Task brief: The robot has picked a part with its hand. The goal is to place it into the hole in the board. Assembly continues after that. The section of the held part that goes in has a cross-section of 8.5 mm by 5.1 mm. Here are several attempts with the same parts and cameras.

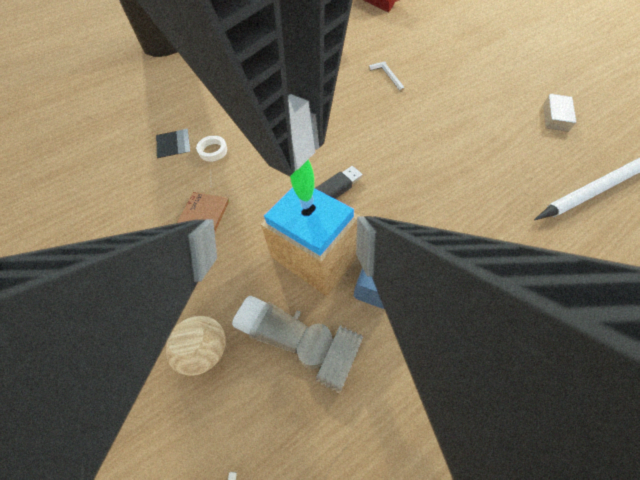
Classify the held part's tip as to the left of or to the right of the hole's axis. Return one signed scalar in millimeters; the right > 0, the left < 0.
0.0
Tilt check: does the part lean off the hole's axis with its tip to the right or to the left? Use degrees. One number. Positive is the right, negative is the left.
0.0
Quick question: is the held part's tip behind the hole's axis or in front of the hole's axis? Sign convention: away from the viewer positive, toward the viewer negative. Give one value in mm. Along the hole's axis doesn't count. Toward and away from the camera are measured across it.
0.0
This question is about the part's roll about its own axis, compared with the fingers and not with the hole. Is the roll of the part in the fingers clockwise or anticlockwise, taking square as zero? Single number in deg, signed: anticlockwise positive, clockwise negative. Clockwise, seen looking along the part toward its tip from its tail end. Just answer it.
0.0
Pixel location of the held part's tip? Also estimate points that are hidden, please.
(307, 203)
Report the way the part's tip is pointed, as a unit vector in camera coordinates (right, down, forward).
[0.09, 0.55, 0.83]

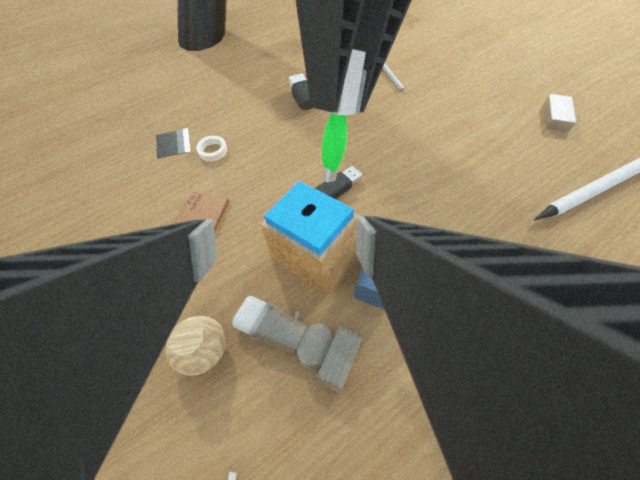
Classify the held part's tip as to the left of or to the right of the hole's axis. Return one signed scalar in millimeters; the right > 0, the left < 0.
13.5
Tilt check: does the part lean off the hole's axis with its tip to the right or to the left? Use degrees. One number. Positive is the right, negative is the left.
-15.2
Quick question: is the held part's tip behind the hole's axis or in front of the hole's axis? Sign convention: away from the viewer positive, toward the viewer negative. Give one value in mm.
3.6
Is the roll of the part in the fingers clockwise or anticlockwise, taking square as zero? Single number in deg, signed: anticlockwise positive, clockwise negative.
0.0
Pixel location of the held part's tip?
(328, 180)
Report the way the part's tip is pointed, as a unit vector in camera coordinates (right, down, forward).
[-0.13, 0.87, 0.47]

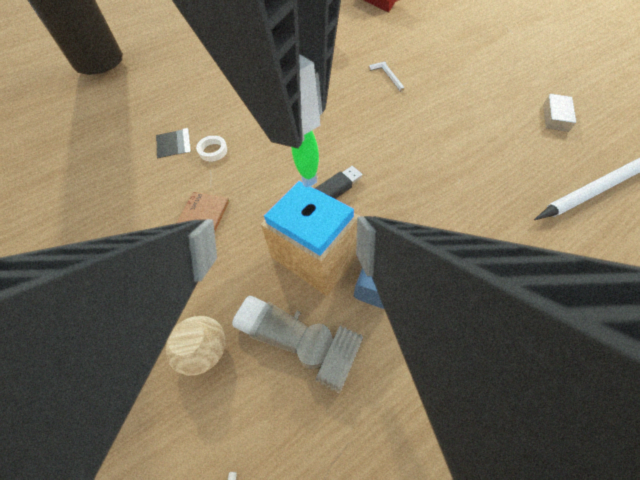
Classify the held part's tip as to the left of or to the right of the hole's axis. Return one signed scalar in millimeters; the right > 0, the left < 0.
3.6
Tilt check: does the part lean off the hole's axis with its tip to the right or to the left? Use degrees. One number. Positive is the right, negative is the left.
0.0
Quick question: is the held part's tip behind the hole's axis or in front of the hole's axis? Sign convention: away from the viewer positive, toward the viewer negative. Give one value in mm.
0.1
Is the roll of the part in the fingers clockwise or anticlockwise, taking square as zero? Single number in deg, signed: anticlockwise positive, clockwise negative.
-27.8
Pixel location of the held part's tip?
(310, 182)
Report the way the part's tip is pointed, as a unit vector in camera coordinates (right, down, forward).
[0.09, 0.55, 0.83]

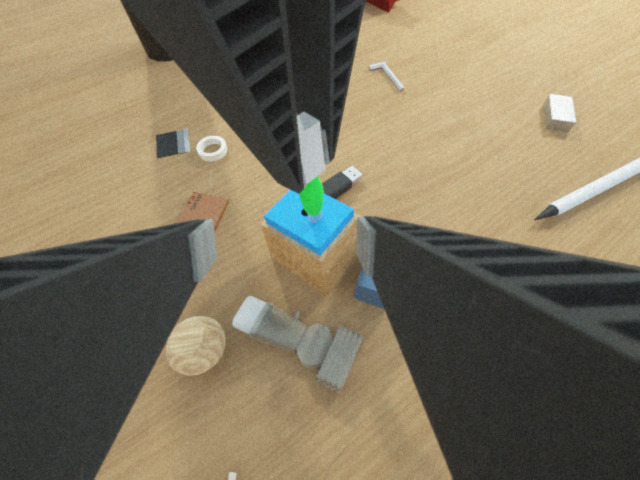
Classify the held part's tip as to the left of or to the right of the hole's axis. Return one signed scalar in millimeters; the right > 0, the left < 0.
3.1
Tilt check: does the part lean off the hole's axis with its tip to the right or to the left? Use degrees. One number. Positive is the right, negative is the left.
0.2
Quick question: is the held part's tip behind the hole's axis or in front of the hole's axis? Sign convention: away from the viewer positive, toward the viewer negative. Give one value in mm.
-7.8
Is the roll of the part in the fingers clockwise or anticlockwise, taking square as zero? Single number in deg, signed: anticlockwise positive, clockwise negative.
-9.5
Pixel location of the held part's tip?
(315, 217)
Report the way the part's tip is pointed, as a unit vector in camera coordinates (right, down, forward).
[0.10, 0.56, 0.83]

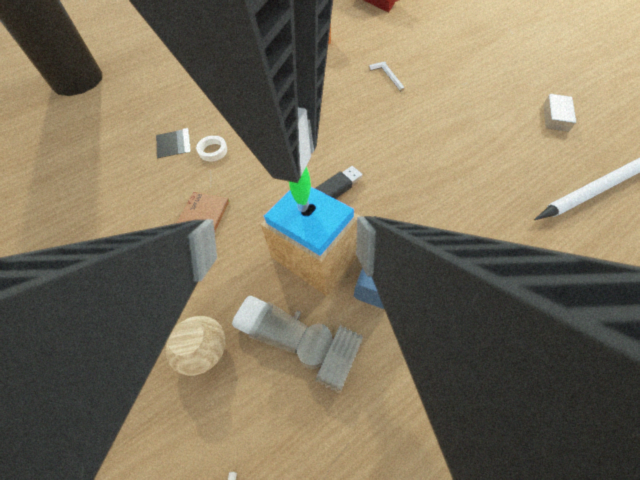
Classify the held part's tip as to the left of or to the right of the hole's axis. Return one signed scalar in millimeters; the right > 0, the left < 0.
-2.5
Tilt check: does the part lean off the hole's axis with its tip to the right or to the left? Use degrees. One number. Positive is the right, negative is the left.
-1.9
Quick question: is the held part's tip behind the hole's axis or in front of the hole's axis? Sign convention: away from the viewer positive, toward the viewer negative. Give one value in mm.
3.0
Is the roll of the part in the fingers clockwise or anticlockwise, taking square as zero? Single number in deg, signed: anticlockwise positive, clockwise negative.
0.0
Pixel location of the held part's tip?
(303, 206)
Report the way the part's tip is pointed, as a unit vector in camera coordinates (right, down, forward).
[0.05, 0.52, 0.85]

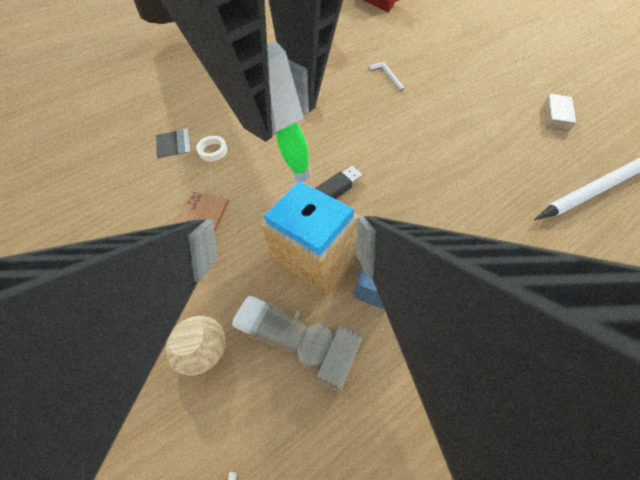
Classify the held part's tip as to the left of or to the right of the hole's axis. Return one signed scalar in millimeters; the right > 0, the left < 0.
0.5
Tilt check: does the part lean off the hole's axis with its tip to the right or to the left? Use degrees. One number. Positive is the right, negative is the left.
5.7
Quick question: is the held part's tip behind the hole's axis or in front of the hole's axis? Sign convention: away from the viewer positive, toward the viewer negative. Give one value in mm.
-2.1
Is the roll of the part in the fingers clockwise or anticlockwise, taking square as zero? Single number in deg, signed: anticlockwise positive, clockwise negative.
-22.9
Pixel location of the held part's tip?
(303, 177)
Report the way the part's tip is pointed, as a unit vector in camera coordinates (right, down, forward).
[0.19, 0.53, 0.82]
